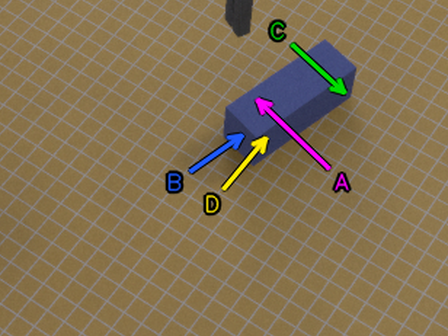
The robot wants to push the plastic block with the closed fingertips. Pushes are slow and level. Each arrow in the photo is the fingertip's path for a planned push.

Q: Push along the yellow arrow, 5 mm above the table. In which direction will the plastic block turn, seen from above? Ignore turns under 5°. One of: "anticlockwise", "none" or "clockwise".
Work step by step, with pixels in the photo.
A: The push goes from [224, 188] to [265, 138].
In the photo, it goes mostly up.
The center of mass is at [289, 101]. Projected to the push's height, it's at [288, 112].
The push's line passes through the center of mass.
Pushing up, through the center of mass, slides it with almost no turn.
Answer: none
